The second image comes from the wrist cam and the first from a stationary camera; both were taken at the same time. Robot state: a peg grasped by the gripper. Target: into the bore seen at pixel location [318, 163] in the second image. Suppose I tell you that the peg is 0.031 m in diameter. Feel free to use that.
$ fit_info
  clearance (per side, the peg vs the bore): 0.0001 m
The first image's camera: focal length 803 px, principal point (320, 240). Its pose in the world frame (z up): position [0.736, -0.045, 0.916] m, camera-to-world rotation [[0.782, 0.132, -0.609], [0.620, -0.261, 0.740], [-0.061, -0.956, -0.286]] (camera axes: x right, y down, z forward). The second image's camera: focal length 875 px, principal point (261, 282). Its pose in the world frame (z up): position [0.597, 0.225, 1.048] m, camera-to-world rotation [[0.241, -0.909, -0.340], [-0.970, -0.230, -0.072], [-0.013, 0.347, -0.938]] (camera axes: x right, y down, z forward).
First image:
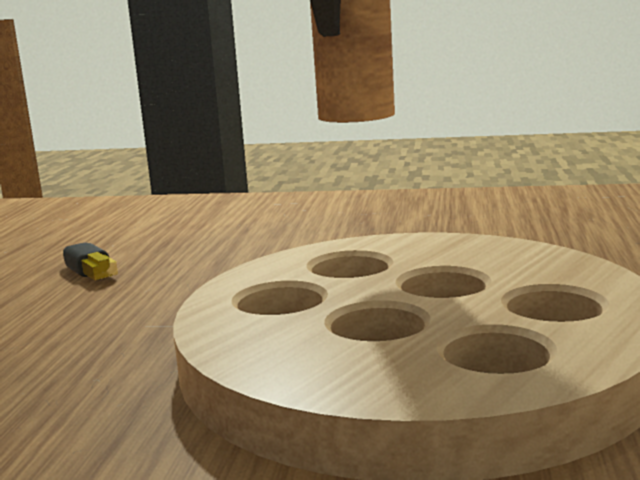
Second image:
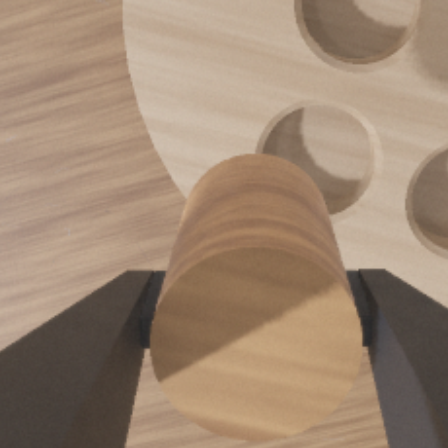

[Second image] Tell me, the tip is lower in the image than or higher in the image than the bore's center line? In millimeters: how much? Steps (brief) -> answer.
Tip at (255, 225), bore at (318, 163)
Gap along the axis ≈ 57.2 mm
Pushed straight in, it lands at (259, 165)
Its miss has a component of 2.2 px down in the image
Scale that way ≈ 3.61 px/mm
Offset = 2.2 / 3.61 = 0.6 mm
=> Lower, 0.6 mm

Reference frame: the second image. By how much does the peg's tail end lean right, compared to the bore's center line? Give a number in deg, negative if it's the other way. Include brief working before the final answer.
Tip at (255, 225)
50 mm back along its center line: (256, 316)
If it were straight, that would be at (249, 316)
The difference has a component of 6.7 px right
At about 6.33 px/mm, that's 6.7 / 6.33 = 1.1 mm
Its tail end leans asin(1.1 / 50) = 1° that way, so its tip points left
=> 1

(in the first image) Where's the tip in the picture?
(356, 115)

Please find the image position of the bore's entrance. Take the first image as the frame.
(349, 263)

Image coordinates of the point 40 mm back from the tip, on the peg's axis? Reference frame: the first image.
(350, 12)

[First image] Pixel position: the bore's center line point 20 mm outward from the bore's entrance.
(347, 215)

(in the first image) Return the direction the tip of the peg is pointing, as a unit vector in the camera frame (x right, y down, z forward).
[0.07, 0.95, 0.30]

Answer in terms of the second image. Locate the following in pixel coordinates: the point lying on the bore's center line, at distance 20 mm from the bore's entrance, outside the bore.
(322, 181)

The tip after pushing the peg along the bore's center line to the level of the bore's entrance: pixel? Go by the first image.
(362, 251)

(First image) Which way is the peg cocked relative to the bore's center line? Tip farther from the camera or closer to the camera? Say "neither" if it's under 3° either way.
neither
